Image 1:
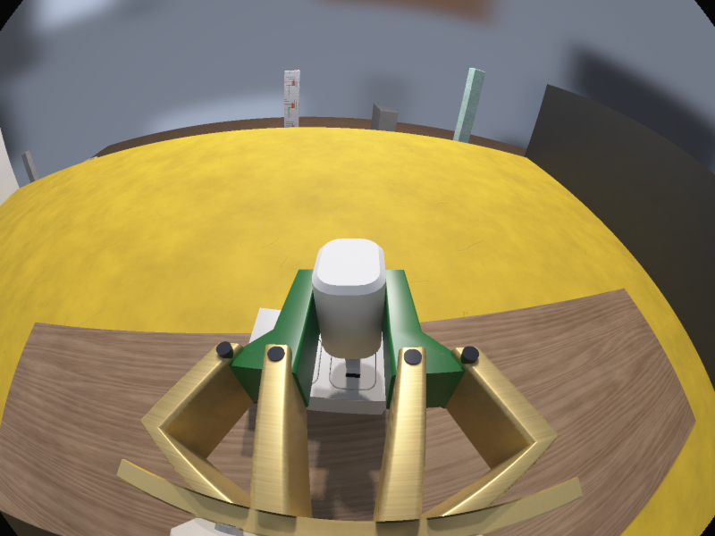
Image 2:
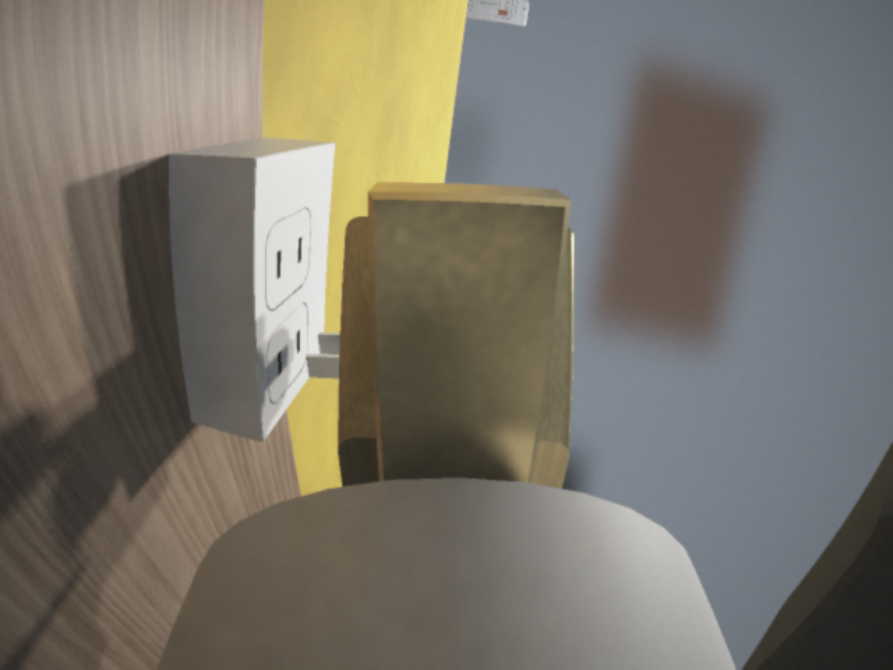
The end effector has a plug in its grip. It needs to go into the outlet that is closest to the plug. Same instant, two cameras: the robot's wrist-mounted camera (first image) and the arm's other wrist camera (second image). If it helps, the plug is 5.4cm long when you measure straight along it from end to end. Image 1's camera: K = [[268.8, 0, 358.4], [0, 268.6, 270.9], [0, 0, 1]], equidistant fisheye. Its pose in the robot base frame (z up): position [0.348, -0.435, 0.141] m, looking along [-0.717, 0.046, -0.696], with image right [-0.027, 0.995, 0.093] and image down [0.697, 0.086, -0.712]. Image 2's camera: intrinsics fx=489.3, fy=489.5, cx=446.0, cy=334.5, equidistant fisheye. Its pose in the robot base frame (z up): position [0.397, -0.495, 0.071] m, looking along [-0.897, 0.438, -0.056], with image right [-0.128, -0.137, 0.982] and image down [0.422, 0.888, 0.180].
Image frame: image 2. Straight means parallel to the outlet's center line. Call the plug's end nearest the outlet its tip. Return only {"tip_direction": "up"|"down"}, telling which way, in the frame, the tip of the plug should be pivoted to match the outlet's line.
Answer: {"tip_direction": "up"}
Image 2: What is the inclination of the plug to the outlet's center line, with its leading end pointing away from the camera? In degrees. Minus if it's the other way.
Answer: -3.1
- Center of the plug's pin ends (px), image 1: [353, 355]
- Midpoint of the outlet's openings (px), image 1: [353, 363]
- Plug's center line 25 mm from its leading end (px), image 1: [351, 319]
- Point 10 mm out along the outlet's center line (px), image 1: [355, 354]
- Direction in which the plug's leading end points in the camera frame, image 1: [0.01, 0.80, 0.60]
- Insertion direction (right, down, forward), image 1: [-0.09, 0.71, 0.70]
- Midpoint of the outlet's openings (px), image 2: [289, 352]
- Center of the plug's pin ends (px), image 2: [313, 354]
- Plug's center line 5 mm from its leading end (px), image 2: [331, 354]
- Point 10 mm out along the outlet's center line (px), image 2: [323, 359]
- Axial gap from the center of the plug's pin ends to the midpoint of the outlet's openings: 6.8 mm
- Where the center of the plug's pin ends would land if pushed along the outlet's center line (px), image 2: [290, 349]
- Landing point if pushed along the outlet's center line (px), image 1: [352, 362]
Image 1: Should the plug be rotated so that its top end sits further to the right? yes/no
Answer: yes
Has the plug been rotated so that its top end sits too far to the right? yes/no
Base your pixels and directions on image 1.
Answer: no
